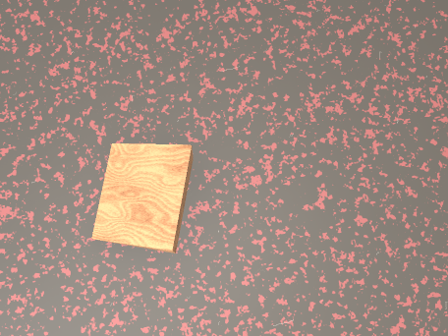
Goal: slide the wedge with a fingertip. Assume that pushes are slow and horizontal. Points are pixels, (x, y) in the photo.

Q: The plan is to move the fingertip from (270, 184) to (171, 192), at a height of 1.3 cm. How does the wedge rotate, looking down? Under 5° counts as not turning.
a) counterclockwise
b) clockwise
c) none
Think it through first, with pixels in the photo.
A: In the photo, it goes mostly left.
The center of mass is at (152, 197).
The push's line passes through the center of mass.
Pushing left, through the center of mass, slides it with almost no turn.
Answer: c
